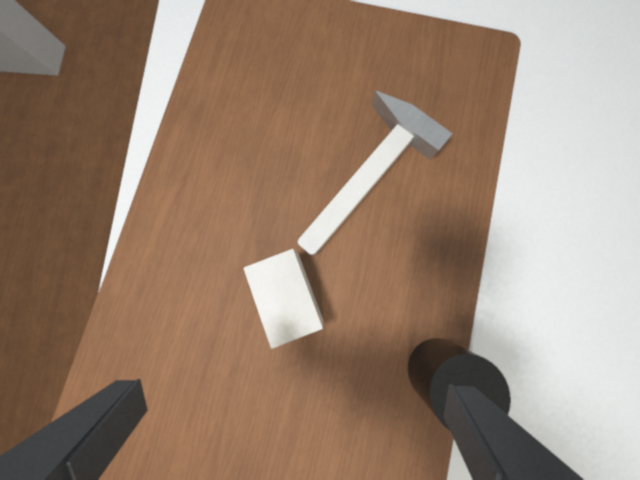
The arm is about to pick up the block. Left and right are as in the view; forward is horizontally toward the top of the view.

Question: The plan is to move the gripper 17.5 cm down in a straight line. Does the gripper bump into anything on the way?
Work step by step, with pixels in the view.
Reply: Path of the gripper's tip: (293, 397) to (315, 319)
Height above the table: 16.6 cm to -0.9 cm
After 16.3 cm, a finger hits the table at (261, 326).
Answer: Yes.
